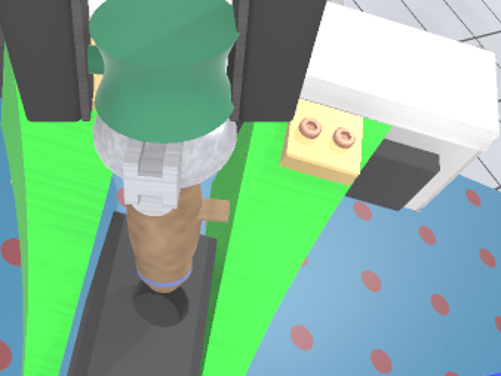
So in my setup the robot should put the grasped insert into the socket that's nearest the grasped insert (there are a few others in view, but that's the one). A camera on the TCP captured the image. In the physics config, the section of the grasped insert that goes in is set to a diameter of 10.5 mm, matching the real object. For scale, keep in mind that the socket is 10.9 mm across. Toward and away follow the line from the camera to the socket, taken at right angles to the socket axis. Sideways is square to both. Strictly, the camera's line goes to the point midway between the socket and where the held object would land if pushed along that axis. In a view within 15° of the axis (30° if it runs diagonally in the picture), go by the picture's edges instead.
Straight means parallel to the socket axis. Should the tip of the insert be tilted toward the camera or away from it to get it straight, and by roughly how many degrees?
Away from the camera, 4°

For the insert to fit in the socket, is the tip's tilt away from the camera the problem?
No

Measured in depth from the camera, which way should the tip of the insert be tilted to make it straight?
Away from the camera

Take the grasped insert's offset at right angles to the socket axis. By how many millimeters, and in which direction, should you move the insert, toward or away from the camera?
2.8 mm toward the camera

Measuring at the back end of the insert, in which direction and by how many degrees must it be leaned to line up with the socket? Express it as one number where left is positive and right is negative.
-16°

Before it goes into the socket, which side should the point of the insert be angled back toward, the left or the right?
It should be angled back toward the left.

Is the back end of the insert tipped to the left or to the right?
left
